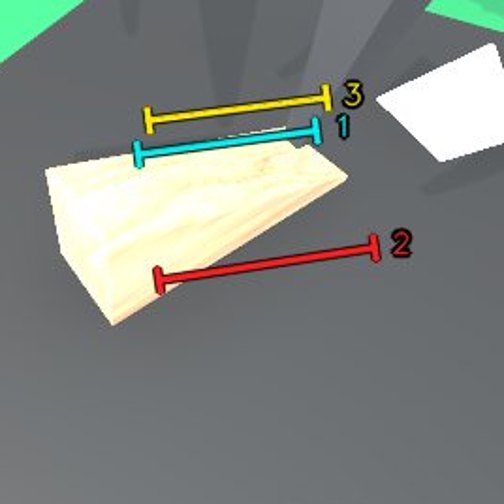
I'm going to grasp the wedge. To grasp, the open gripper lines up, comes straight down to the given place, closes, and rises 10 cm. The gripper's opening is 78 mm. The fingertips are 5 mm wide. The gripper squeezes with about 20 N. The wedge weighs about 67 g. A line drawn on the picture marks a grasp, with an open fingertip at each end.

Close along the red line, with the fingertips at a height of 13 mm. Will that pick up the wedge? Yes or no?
No
